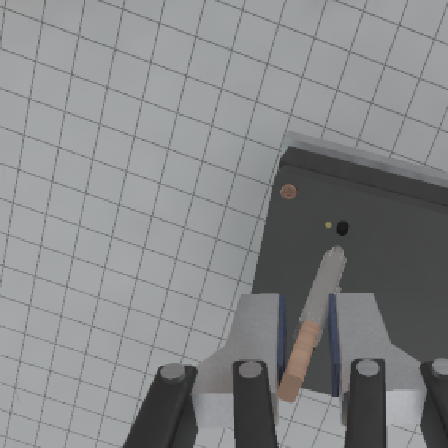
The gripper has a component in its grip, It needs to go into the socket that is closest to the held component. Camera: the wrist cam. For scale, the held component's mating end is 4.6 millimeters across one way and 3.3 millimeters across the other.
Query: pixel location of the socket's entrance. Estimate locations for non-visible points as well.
x=342, y=228
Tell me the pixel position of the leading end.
x=337, y=251
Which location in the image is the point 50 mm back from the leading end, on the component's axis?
x=294, y=372
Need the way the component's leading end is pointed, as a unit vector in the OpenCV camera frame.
[0.21, -0.62, 0.75]
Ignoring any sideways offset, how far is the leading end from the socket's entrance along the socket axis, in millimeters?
25.1 mm
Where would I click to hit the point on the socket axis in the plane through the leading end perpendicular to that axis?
x=340, y=255
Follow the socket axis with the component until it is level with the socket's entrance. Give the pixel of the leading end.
x=340, y=224
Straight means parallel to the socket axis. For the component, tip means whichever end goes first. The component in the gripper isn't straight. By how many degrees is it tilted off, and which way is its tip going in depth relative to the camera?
11.7°, tip toward the camera
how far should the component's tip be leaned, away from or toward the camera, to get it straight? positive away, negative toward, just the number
+11.7°
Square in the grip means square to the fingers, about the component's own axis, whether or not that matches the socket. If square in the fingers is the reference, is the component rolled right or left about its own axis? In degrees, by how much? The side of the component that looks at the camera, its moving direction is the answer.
Can't tell exactly from this view: probably between 7.0° left and 20.0° right. A closer look or another angle would help.
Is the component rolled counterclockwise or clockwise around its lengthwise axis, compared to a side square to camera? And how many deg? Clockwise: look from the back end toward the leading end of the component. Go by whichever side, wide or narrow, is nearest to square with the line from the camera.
Unclear from this view: somewhere between 16.0° clockwise and 12.0° counterclockwise. A closer look or another angle would help.
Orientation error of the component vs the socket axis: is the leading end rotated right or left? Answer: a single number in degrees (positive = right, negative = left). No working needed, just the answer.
7.3
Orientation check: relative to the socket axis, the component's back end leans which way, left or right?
left
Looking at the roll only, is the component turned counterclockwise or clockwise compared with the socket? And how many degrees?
Hard to tell from this view: somewhere between 22.0° clockwise and 5.0° counterclockwise. A closer look or another angle would help.
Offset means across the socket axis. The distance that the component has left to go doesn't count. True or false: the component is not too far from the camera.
True
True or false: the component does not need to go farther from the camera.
False
